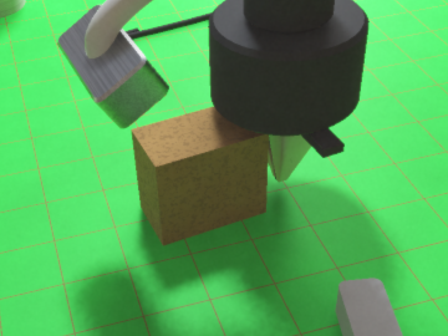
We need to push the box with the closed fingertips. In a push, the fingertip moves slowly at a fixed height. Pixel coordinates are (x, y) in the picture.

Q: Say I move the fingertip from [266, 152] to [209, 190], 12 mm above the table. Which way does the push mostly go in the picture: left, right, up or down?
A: left

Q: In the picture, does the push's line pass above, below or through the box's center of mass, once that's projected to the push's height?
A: Through it

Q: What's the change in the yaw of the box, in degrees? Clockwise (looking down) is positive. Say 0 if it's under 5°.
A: 0
